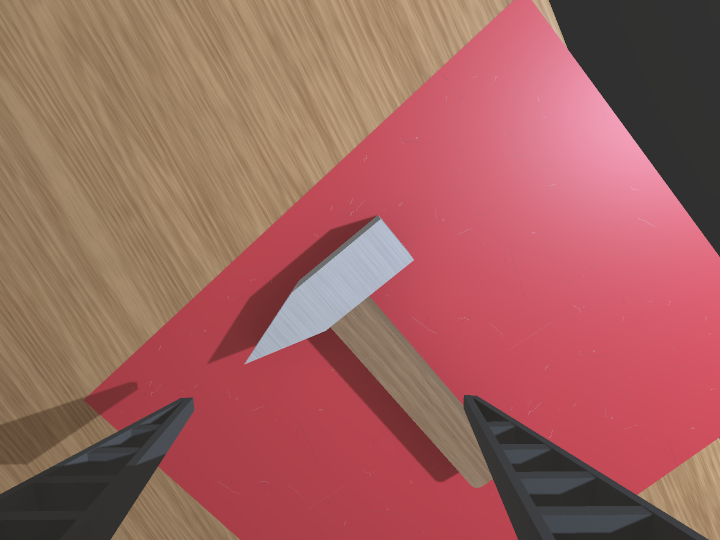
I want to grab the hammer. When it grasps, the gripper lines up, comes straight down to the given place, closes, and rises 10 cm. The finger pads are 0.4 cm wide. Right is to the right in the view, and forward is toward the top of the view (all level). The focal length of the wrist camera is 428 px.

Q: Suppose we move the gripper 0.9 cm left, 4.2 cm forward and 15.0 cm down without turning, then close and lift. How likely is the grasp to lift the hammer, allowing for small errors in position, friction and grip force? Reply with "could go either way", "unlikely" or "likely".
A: unlikely
